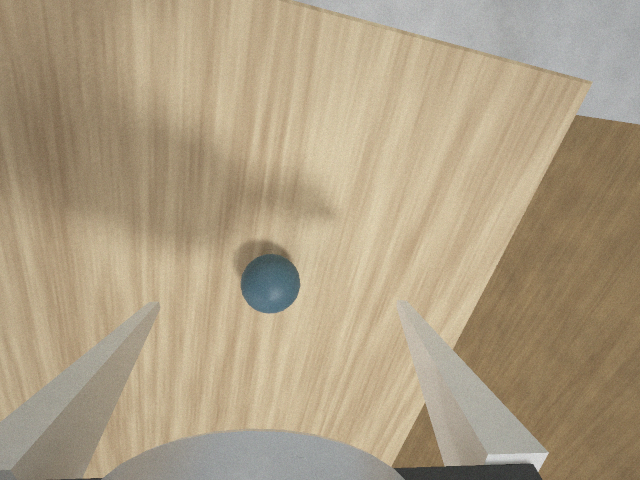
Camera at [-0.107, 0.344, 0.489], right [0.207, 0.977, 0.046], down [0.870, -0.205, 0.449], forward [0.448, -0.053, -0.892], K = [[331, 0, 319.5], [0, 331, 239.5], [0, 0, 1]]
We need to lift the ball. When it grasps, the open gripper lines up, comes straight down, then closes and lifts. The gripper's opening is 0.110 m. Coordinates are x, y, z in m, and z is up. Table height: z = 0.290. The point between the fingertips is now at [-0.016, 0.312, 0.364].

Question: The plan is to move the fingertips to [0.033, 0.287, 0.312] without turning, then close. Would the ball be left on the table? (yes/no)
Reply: yes
